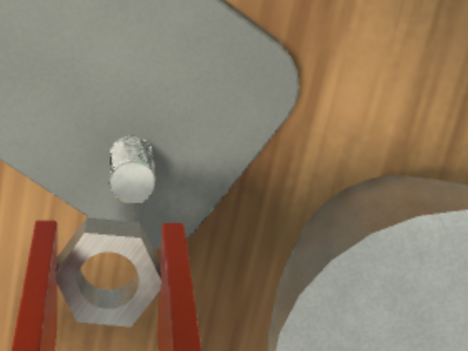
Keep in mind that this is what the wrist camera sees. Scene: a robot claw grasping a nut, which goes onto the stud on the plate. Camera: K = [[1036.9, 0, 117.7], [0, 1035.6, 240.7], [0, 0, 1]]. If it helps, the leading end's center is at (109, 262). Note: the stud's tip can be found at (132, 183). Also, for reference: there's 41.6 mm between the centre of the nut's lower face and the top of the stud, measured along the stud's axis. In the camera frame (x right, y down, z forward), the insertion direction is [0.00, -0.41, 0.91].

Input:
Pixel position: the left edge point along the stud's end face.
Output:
(109, 183)
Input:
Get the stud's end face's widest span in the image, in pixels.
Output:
45
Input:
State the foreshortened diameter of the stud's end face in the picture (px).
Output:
42
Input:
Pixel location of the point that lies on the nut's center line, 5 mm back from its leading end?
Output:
(108, 273)
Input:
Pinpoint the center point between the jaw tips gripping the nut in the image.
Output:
(108, 275)
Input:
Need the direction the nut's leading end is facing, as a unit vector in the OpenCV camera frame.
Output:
[0.01, -0.33, 0.94]
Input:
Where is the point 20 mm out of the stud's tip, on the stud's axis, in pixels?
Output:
(133, 220)
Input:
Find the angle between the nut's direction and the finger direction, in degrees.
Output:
5.0
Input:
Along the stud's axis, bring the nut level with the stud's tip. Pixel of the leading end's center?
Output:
(110, 178)
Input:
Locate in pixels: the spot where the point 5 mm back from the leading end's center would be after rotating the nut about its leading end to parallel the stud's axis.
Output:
(108, 275)
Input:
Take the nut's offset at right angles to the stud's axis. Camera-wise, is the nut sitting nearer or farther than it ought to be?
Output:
nearer
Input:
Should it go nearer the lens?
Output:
No
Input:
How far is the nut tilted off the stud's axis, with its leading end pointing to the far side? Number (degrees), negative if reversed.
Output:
4.7
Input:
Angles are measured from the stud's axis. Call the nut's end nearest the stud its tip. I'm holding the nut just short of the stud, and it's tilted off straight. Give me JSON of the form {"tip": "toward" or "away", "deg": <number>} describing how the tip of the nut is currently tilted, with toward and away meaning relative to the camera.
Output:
{"tip": "away", "deg": 4.7}
